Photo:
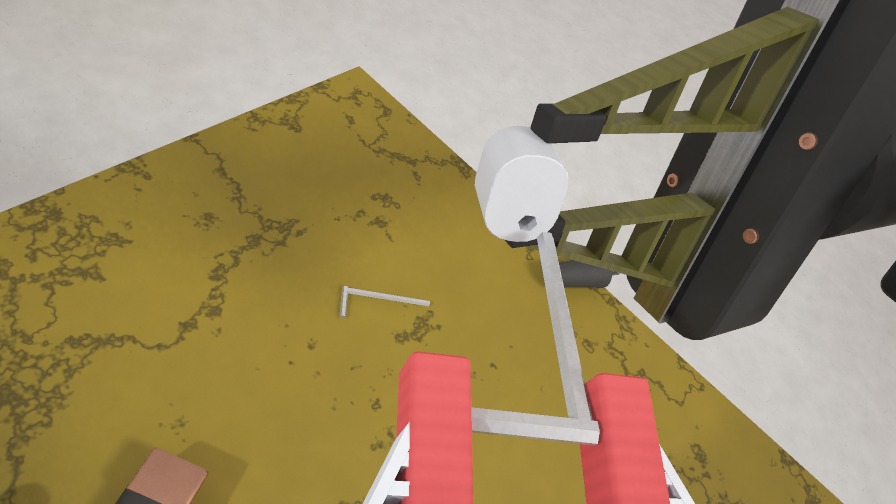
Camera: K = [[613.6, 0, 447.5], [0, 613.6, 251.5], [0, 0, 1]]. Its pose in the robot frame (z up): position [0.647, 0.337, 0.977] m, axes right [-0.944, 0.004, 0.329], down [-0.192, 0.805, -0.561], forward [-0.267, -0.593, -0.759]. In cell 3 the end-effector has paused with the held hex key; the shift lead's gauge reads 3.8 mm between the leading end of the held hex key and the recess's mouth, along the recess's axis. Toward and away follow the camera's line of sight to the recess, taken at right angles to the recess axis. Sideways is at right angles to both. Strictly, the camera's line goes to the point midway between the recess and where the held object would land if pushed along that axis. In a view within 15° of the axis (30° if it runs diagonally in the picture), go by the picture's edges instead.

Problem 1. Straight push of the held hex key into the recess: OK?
No. Swing the held hex key's tail end 6 degrees to the right and 4 degrees further from the camera, pivoting on its leading end. Twist it 4 degrees clockwise, as seen from its tail end. Shift the held hex key 2.6 mm to the left and 3.3 mm nearer to the camera. Then guide it straight in.
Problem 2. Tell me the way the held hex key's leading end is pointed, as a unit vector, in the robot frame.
[-0.13, -0.95, -0.29]
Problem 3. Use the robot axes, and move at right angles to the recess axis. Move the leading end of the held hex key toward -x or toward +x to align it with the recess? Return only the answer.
+x
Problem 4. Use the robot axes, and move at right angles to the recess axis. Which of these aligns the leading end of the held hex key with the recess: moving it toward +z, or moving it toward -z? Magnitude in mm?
+z, 0.8 mm
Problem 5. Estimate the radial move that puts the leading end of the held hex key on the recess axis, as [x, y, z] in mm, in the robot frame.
[4.1, -0.2, 0.8]
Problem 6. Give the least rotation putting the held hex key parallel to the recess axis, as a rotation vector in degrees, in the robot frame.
[1, -2, 7]
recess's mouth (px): [527, 223]
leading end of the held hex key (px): [545, 238]
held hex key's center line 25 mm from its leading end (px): [558, 303]
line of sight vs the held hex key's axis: 35 degrees
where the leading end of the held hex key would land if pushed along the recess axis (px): [541, 229]
